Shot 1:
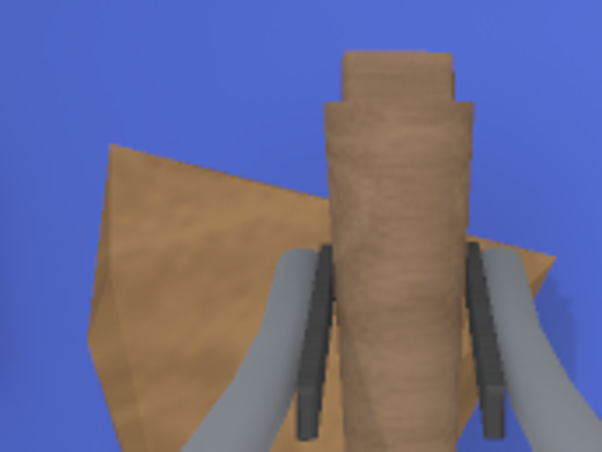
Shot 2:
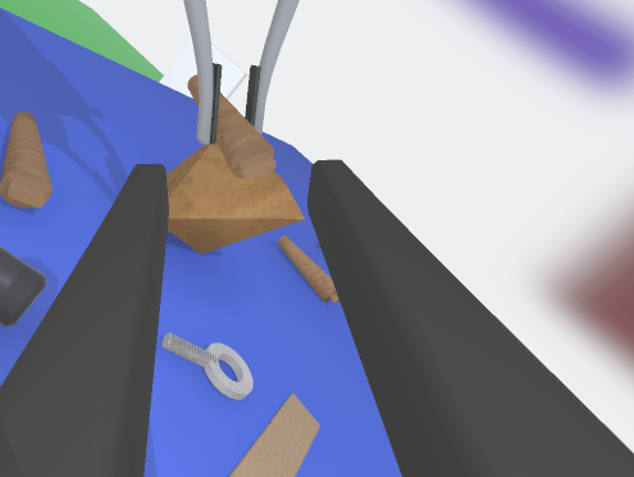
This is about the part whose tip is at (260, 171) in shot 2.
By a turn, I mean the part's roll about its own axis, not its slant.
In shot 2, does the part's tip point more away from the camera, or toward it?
toward
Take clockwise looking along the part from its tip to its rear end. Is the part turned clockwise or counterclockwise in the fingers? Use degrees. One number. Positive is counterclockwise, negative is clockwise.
18
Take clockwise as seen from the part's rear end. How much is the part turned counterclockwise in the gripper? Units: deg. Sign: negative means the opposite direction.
-18
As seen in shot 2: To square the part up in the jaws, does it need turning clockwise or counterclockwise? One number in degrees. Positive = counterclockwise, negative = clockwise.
-18
